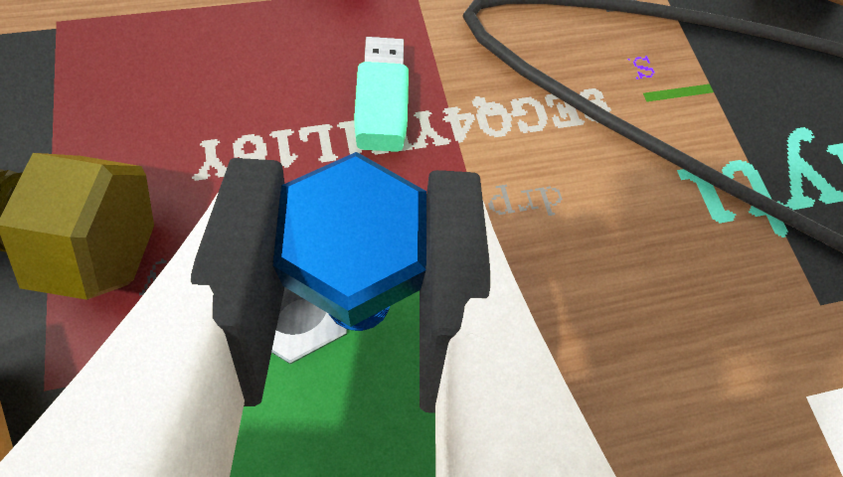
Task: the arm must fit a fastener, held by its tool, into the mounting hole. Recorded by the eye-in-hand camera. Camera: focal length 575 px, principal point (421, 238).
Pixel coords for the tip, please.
(358, 299)
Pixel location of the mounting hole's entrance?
(295, 302)
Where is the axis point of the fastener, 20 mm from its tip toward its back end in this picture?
(355, 264)
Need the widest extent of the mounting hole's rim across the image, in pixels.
69 px
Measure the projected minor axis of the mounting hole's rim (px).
63 px
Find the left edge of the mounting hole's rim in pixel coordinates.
(261, 310)
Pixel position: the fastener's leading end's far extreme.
(351, 270)
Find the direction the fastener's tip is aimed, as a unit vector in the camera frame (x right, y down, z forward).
[-0.08, 0.37, 0.93]
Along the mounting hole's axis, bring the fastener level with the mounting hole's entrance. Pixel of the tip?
(359, 311)
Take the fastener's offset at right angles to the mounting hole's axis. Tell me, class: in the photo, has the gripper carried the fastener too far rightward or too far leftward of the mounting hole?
It has carried it too far rightward.
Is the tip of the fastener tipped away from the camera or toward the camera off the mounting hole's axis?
away
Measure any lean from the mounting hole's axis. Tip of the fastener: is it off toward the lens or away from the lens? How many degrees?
Away from the lens, 2°
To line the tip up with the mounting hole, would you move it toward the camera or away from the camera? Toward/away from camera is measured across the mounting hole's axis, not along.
away
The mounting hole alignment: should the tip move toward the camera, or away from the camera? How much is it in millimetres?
away, 5.0 mm
